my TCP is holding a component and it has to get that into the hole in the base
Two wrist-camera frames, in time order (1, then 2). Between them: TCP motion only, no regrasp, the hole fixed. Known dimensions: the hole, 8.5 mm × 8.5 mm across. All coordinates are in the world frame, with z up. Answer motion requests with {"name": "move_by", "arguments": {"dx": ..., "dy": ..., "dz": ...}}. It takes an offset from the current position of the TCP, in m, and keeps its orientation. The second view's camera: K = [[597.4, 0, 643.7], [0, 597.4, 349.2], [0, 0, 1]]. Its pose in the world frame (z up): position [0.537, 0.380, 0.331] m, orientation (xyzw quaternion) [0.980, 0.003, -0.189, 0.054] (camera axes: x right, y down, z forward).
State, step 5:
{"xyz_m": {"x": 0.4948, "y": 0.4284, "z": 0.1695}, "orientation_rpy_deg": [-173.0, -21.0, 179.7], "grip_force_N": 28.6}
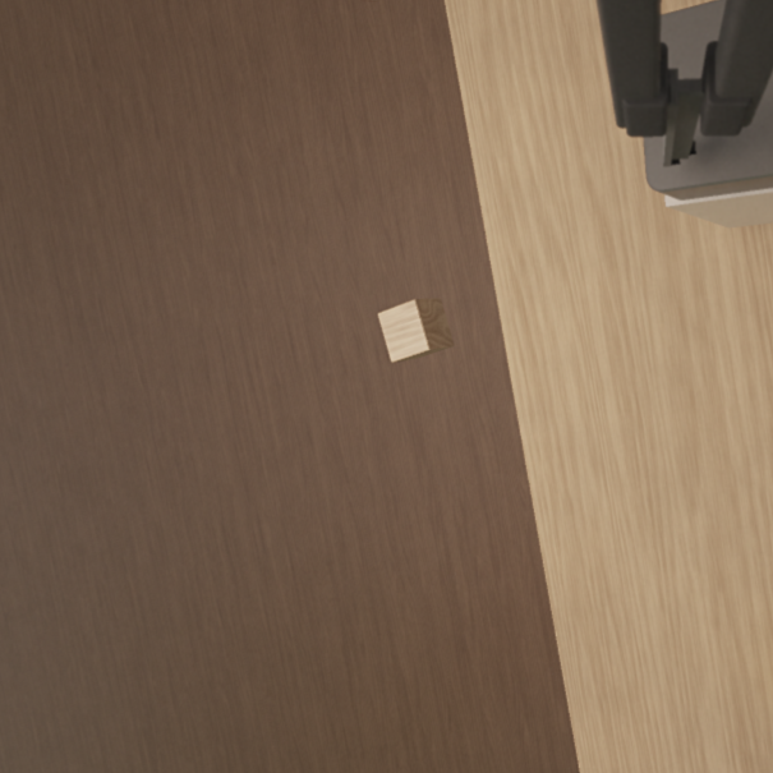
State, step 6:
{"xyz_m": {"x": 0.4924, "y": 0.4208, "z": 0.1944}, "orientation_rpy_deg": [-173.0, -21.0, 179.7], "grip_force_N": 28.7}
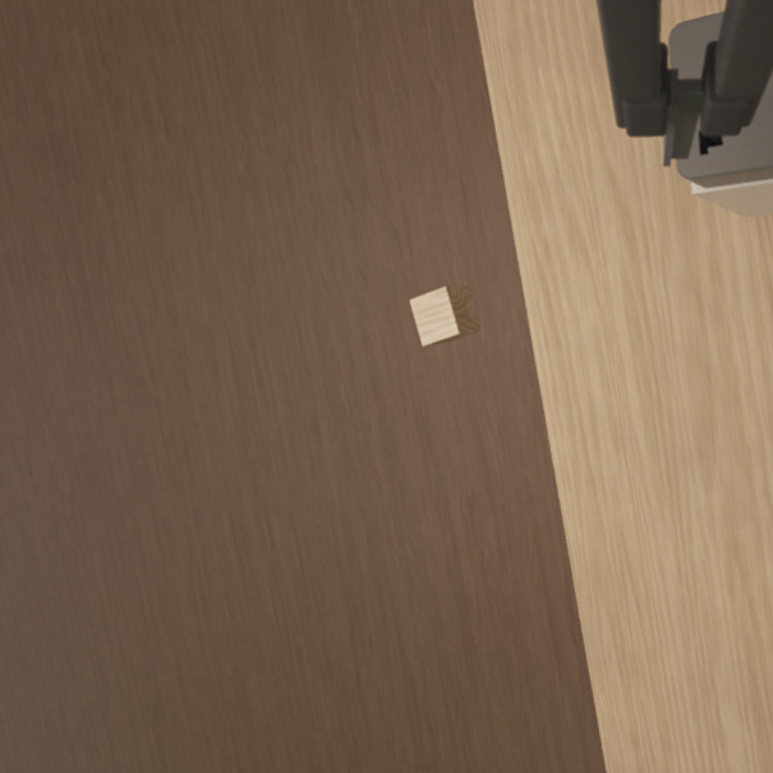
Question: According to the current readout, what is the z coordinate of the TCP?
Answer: 0.1944

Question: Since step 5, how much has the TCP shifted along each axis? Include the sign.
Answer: {"x": -0.0024, "y": -0.0076, "z": 0.0249}

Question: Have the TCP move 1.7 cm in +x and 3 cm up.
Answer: {"name": "move_by", "arguments": {"dx": 0.0170, "dy": 0.0000, "dz": 0.0300}}

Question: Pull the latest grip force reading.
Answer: 28.7 N
